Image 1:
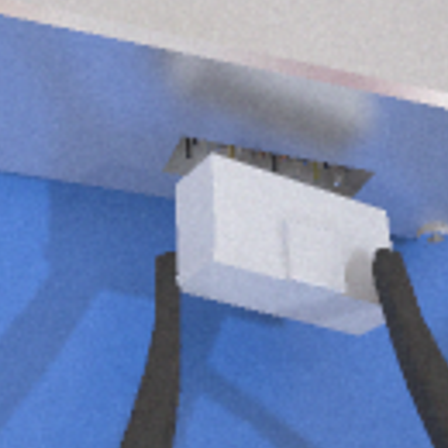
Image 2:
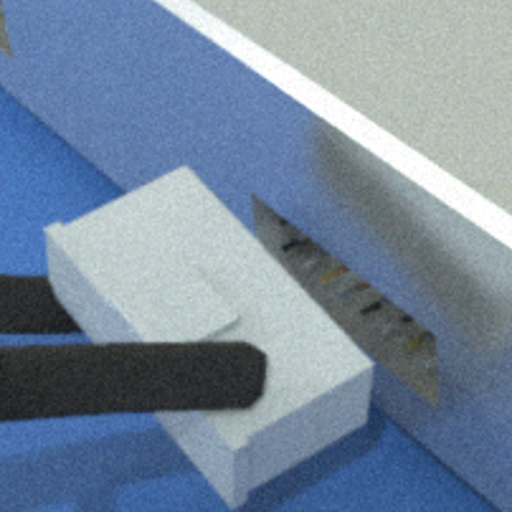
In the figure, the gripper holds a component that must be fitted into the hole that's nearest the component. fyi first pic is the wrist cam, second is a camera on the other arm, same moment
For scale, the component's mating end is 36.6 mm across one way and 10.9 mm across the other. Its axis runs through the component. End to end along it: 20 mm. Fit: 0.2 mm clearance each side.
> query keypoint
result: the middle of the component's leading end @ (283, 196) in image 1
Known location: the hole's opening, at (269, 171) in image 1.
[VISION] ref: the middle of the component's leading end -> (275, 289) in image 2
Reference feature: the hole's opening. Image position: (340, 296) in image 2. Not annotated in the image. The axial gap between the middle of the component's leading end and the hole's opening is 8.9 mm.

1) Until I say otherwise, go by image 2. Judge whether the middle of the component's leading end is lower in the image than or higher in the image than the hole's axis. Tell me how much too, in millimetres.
higher, 4.3 mm
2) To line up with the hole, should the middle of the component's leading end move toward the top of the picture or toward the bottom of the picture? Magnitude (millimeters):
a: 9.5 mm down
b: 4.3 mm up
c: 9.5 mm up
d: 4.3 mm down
d
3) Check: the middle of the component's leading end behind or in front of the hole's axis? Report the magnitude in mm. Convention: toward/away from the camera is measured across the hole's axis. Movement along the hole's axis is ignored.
in front, 3.6 mm
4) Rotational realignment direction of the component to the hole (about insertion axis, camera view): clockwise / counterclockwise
counterclockwise
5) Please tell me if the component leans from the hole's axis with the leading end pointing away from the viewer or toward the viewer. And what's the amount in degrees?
toward, 1 degree
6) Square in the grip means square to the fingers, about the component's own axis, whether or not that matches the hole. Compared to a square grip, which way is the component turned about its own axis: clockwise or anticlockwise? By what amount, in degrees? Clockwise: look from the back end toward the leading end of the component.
clockwise, 32 degrees
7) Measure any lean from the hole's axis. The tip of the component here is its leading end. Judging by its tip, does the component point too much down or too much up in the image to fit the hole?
up
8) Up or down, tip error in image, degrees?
Up 2°
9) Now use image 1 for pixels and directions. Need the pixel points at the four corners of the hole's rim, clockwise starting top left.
(181, 135), (376, 171), (347, 204), (162, 172)
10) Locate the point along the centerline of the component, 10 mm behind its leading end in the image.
(288, 248)
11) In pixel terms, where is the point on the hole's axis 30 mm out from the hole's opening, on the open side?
(280, 322)
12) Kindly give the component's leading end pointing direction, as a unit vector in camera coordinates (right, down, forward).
[-0.02, -0.88, 0.48]
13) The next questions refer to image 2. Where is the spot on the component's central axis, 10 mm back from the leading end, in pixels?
(205, 327)
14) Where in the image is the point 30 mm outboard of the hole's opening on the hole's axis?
(131, 403)
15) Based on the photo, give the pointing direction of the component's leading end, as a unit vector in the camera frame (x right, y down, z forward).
[0.82, -0.43, 0.37]
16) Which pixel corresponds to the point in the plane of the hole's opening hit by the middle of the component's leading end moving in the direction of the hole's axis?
(336, 258)
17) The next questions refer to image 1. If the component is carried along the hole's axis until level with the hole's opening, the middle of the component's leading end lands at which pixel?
(280, 154)
